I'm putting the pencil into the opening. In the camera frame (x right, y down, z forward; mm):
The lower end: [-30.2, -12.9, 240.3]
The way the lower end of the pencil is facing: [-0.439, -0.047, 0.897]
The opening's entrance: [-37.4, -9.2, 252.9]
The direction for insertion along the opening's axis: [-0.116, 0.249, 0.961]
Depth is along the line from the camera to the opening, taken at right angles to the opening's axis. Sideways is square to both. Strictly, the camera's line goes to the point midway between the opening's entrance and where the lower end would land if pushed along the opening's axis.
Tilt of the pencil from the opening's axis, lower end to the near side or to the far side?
far side
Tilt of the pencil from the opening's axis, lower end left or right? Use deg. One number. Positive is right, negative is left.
-18
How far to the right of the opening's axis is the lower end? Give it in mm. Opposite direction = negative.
5.6
